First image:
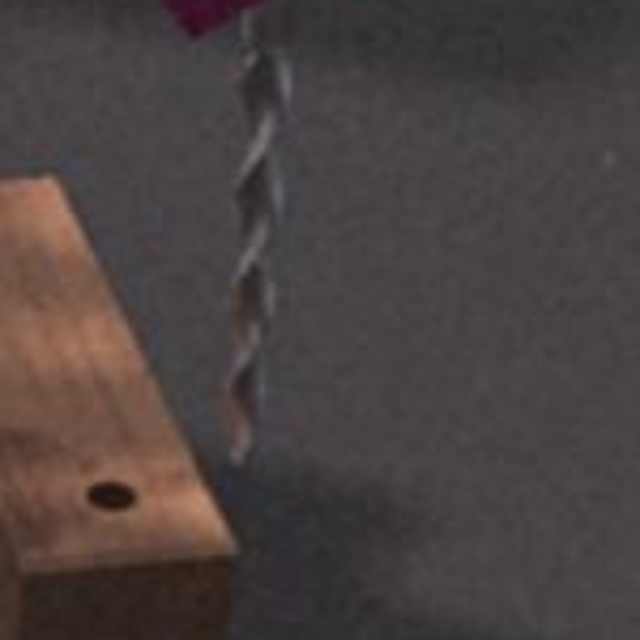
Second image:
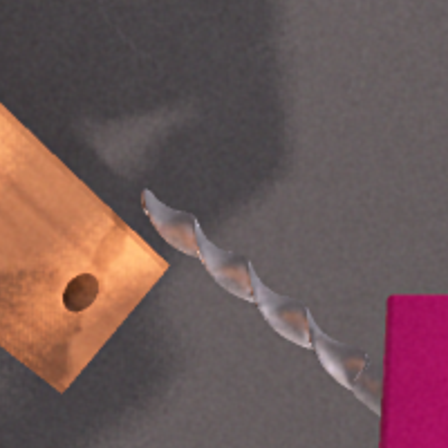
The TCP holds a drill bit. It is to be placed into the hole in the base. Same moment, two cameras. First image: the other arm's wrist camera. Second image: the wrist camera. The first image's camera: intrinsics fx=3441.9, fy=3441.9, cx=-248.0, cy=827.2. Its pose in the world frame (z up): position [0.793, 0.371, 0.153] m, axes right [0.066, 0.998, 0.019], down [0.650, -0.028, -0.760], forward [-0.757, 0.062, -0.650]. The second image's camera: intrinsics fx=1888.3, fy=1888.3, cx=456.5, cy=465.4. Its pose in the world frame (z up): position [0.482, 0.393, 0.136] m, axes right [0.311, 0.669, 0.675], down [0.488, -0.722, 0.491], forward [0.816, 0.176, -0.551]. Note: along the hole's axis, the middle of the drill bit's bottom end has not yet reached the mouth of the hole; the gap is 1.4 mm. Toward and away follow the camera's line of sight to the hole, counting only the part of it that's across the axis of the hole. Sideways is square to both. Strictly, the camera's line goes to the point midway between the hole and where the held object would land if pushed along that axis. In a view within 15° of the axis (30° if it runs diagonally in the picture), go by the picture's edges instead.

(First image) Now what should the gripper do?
Tilt the drill bit's rear end 3 degrees right, pivoting on its leading end. Shift the drill bit 8 mm left and 5 mm closer to the camera. Then guide it straight in.
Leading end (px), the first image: (239, 450)
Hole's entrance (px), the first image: (111, 496)
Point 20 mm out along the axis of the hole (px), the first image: (138, 245)
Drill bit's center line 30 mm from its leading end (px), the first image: (266, 58)
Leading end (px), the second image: (149, 203)
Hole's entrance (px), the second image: (80, 292)
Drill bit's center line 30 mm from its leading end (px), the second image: (359, 372)
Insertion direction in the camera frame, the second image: [-0.67, -0.49, 0.55]
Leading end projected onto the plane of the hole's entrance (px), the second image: (139, 196)
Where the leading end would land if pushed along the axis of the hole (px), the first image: (237, 467)
